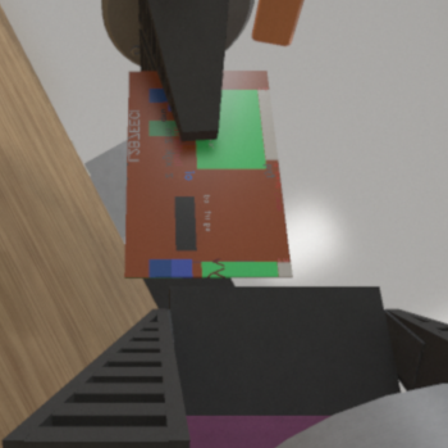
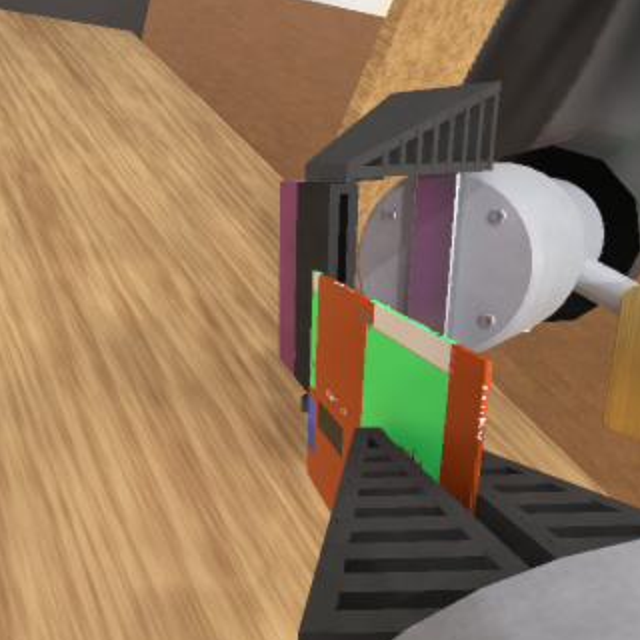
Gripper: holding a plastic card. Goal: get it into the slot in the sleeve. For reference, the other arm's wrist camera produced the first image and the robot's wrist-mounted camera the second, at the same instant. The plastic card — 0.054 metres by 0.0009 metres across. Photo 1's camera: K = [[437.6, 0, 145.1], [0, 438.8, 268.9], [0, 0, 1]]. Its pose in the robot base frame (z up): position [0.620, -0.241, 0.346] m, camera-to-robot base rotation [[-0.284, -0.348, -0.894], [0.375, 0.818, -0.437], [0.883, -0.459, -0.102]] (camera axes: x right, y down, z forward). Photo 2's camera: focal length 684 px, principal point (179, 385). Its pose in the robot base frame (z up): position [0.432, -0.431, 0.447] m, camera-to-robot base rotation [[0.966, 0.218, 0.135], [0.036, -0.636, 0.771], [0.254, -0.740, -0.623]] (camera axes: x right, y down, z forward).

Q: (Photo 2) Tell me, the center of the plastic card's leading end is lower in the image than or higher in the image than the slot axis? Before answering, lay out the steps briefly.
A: Tip at (311, 375), slot at (340, 303)
Gap along the axis ≈ 7.2 mm
Pushed straight in, it lands at (304, 368)
Its miss has a component of 64.2 px toward the bottom of the picture
Scale that way ≈ 3.7 px/mm
Offset = 64.2 / 3.7 = 17.4 mm
Final answer: Lower
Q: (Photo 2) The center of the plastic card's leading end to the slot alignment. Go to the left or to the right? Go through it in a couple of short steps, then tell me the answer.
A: Tip at (311, 375), slot at (340, 303)
Gap along the axis ≈ 7.2 mm
Pushed straight in, it lands at (304, 368)
Its miss has a component of 31.7 px to the left
Scale that way ≈ 3.72 px/mm
Offset = 31.7 / 3.72 = 8.5 mm
Final answer: Right
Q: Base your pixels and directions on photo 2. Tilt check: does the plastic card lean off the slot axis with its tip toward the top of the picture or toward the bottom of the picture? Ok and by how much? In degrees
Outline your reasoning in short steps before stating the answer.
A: Tip at (311, 375)
30 mm back along its center line: (346, 414)
If it were straight, that would be at (346, 415)
The difference has a component of 0.4 px toward the top of the picture
At about 4.37 px/mm, that's 0.4 / 4.37 = 0.1 mm
Its tail end leans asin(0.1 / 30) = 0° that way
Final answer: 0°
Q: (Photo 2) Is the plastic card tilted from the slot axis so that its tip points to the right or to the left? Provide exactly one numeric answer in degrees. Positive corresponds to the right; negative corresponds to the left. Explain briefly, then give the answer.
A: Tip at (311, 375)
30 mm back along its center line: (346, 414)
If it were straight, that would be at (346, 415)
The difference has a component of 0.2 px to the right
At about 4.55 px/mm, that's 0.2 / 4.55 = 0.0 mm
Its tail end leans asin(0.0 / 30) = 0° that way
Final answer: 0
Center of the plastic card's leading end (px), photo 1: (208, 277)
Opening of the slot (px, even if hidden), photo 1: (271, 290)
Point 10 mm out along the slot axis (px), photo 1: (267, 258)
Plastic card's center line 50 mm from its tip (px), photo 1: (201, 148)
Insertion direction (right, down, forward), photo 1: [0.00, 0.93, -0.36]
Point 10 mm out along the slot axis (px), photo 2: (352, 311)
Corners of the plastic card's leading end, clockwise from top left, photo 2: (313, 276), (316, 276), (309, 467), (306, 467)
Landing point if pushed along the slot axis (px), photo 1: (209, 299)
